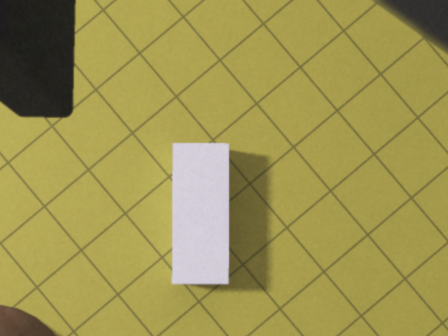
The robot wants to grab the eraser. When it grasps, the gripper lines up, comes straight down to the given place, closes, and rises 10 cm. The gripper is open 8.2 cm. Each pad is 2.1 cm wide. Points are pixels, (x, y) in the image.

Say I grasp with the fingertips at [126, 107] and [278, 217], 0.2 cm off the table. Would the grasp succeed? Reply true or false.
true
